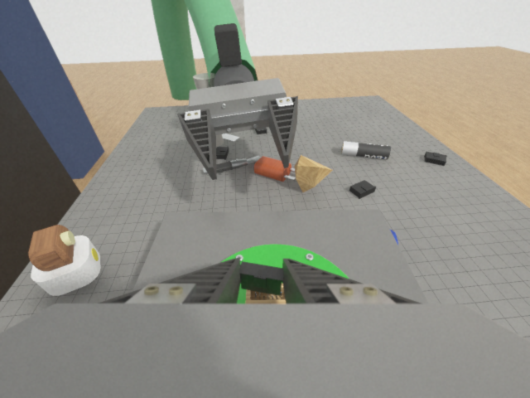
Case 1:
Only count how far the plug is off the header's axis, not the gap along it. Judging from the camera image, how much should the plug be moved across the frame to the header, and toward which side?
6 mm toward the right
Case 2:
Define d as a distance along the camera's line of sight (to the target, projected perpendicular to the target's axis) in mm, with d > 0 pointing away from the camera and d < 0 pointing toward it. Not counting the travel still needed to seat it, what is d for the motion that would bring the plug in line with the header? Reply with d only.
-2
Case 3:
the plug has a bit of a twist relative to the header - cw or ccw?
cw
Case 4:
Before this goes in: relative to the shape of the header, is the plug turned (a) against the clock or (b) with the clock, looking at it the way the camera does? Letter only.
b
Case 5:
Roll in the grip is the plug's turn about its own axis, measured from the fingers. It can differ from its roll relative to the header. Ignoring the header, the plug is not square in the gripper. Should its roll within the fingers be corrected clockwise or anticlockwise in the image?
Anticlockwise
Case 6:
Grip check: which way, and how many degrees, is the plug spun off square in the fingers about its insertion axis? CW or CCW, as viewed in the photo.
CW 11°
